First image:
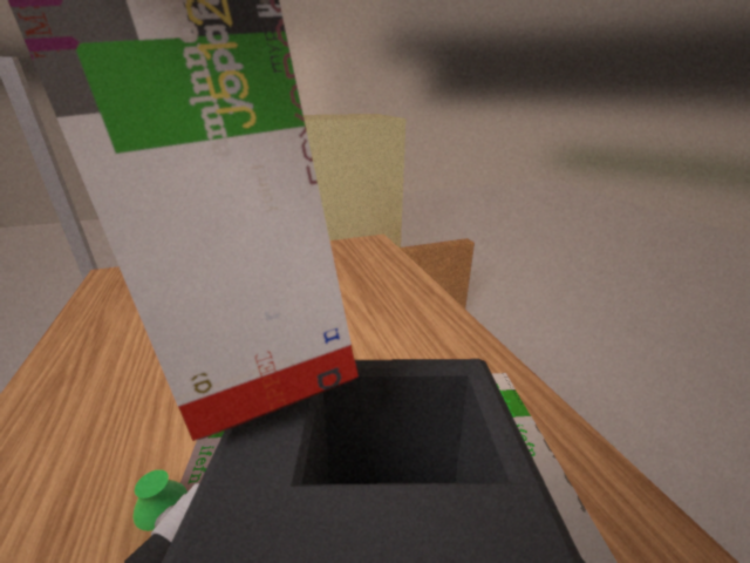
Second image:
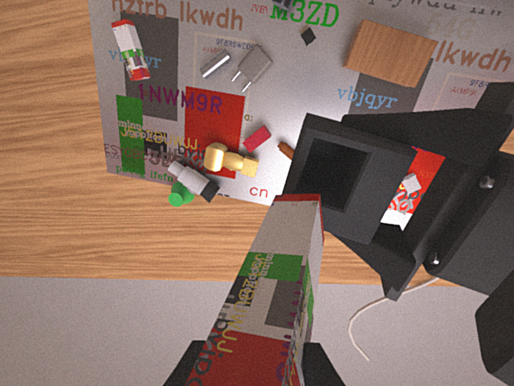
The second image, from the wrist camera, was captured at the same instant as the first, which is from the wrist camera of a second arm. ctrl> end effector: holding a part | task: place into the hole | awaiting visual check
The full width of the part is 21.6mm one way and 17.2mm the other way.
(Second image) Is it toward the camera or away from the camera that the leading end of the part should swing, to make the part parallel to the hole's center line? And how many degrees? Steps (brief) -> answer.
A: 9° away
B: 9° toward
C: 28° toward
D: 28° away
If it were straight, the part would be seen about 28° from end-on
It's seen about 37° from end-on
Its rear end leans 37 - 28 = 9° away from the camera, so its leading end points toward the camera
Final answer: A
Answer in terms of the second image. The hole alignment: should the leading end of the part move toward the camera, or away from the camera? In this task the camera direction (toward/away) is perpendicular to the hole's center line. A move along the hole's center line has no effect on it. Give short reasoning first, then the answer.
The second image: leading end at (300, 215), hole at (329, 175)
The first image: leading end at (273, 379), hole at (399, 415)
Let g be the gap along the axis, d the offset away from the second image's camera, and s the offset to the right in the second image
s ≈ -10.2 mm
In the second image it looks 14.7 mm out along the axis: 0.33 g + 0.93 d + 0.14 s = 14.7
In the first image it looks 4.0 mm out along the axis: 0.73 g - 0.25 d - 0.63 s = 4.0
Solving: g = 2.3 mm, d = 16.5 mm
Final answer: Toward
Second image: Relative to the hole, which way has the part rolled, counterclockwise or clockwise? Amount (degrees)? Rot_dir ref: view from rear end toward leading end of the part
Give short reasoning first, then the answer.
Across its leading end, its midline runs from (282, 215) to (320, 216)
Matched to the hole, that would run from (282, 209) to (319, 222)
So it's rolled about 23° counterclockwise
Final answer: Counterclockwise, 23°
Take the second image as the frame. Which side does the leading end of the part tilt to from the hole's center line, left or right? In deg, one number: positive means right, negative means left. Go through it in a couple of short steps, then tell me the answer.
Leading end at (300, 215)
50 mm back along its center line: (267, 334)
If it were straight, that would be at (286, 319)
The difference has a component of 19.9 px left
At about 4.22 px/mm, that's 19.9 / 4.22 = 4.7 mm
Its rear end leans asin(4.7 / 50) = 5° that way, so its leading end points right
Final answer: 5
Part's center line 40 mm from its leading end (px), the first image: (183, 85)
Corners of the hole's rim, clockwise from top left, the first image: (321, 372), (468, 371), (510, 476), (300, 479)
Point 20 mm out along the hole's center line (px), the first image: (403, 284)
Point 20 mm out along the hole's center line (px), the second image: (331, 197)
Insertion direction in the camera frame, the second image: [0.22, -0.39, 0.89]
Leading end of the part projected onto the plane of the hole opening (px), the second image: (301, 213)
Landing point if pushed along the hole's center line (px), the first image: (274, 391)
